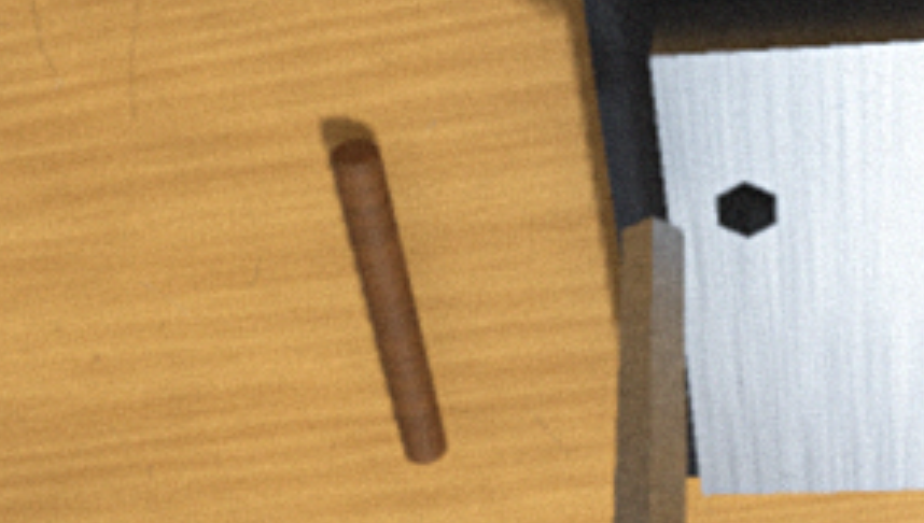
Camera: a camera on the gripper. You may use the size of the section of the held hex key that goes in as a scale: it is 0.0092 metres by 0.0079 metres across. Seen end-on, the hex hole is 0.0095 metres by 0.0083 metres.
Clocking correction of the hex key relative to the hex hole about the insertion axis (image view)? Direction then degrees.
CCW 5.0 deg
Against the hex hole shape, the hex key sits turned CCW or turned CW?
CW
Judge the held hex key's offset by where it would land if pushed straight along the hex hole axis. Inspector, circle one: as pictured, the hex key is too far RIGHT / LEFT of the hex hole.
Left
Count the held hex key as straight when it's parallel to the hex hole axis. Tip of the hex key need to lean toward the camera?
No
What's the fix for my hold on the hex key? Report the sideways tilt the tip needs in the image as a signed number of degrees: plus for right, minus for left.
4.0°
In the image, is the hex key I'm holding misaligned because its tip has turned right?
No
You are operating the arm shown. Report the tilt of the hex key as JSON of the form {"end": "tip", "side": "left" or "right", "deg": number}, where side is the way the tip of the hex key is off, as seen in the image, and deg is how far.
{"end": "tip", "side": "left", "deg": 4.0}
